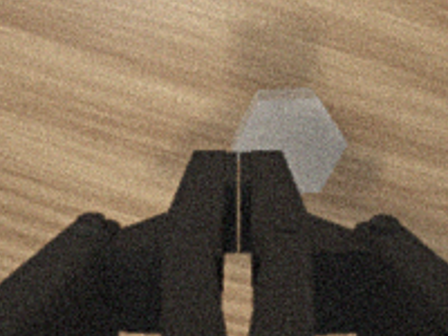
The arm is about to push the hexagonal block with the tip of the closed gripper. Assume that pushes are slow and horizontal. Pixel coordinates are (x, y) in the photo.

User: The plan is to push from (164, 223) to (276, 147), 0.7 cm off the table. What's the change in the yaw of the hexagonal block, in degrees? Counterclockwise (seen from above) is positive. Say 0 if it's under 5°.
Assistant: 0
